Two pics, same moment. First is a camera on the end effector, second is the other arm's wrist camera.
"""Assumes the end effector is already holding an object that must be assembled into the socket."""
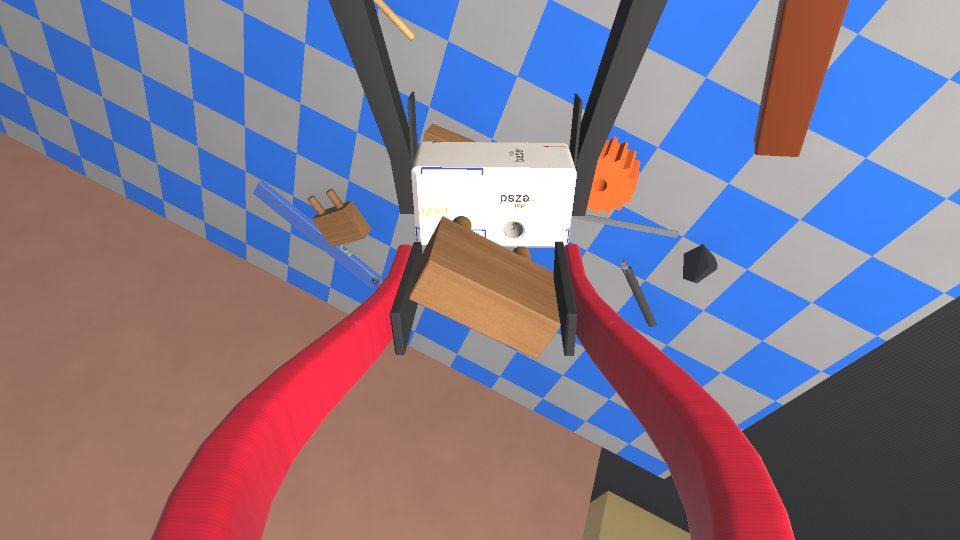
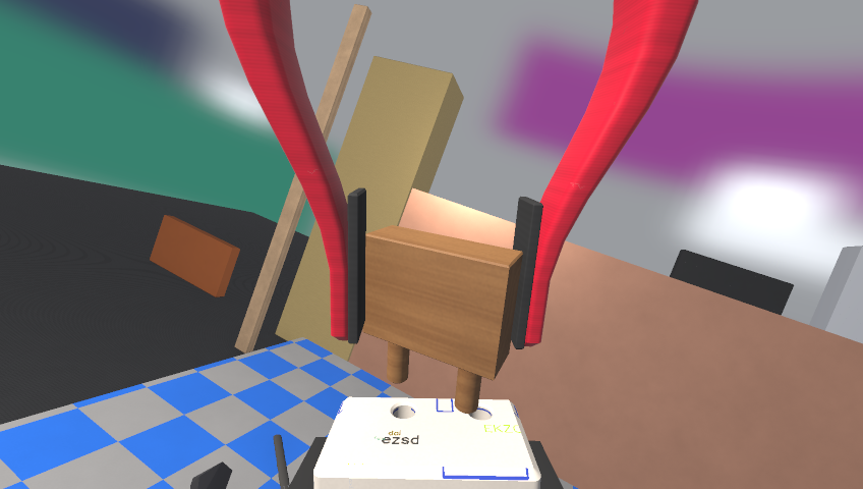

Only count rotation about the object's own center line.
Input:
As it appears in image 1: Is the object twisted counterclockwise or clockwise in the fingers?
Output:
clockwise
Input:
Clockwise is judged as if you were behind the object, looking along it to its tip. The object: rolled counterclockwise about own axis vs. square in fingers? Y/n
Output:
no
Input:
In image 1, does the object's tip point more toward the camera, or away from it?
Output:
away
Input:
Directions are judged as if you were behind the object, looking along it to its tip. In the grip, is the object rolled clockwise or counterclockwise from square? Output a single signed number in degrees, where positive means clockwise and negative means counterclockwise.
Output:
29
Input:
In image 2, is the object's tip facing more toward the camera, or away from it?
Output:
away
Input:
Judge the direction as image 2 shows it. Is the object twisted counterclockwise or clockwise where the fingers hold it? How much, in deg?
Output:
clockwise, 29°
